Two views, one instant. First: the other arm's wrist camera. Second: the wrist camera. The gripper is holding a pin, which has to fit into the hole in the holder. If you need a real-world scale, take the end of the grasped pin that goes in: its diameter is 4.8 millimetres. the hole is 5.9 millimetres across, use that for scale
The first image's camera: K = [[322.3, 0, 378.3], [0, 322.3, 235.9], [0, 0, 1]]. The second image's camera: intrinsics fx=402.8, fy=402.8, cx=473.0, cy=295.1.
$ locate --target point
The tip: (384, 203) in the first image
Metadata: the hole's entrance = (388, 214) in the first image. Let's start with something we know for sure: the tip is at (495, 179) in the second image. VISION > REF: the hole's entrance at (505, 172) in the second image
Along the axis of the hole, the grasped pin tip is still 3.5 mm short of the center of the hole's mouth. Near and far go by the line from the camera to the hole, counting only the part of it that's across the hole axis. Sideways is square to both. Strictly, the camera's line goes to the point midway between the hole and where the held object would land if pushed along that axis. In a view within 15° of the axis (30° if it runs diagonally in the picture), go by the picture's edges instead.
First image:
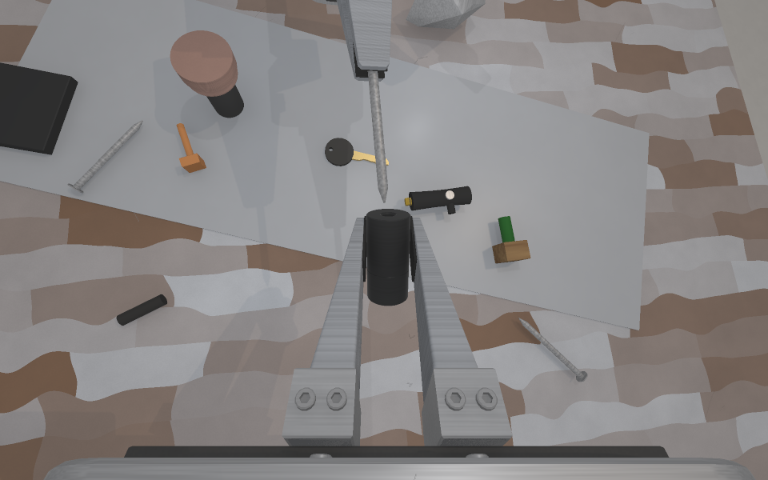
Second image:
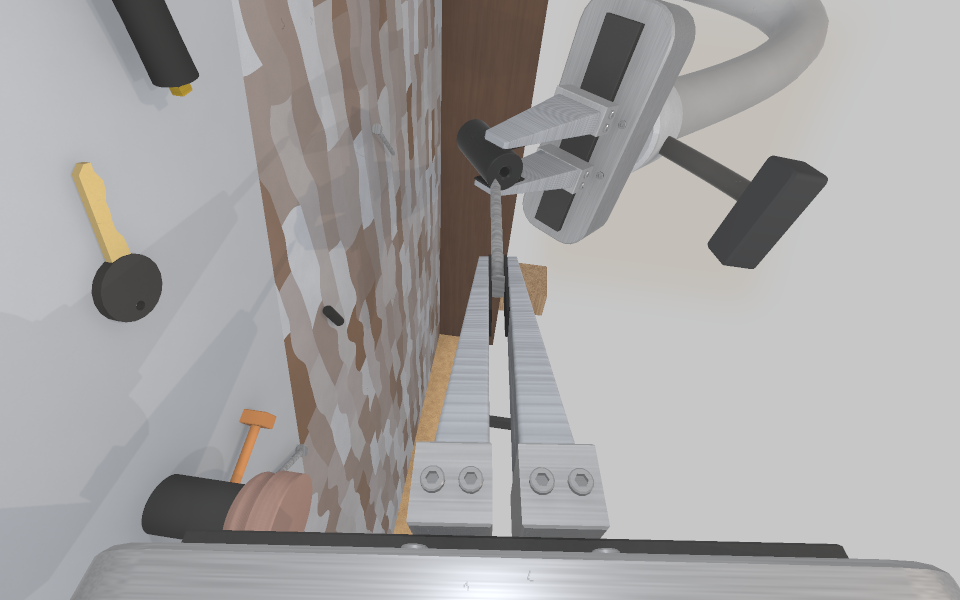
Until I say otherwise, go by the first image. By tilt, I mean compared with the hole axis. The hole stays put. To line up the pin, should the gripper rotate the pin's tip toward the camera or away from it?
Rotate the tip 23° away from the camera.
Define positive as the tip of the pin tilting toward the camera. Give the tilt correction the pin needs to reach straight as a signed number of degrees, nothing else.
-23
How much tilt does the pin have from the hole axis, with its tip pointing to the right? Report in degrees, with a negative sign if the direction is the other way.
+5
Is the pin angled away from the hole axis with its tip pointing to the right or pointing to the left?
right
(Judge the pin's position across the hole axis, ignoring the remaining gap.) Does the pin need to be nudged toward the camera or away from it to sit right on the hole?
Toward it
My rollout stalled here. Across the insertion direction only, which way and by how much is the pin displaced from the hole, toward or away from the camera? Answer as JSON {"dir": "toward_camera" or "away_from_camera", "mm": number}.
{"dir": "away_from_camera", "mm": 6.9}
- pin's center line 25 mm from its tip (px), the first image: (379, 151)
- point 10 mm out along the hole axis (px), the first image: (388, 192)
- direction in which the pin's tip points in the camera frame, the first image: [0.09, 0.99, -0.07]
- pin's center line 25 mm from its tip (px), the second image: (496, 208)
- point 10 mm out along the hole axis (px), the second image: (514, 182)
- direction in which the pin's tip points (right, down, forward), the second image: [0.02, -0.73, 0.69]
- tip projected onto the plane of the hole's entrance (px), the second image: (492, 175)
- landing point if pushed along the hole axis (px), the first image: (384, 210)
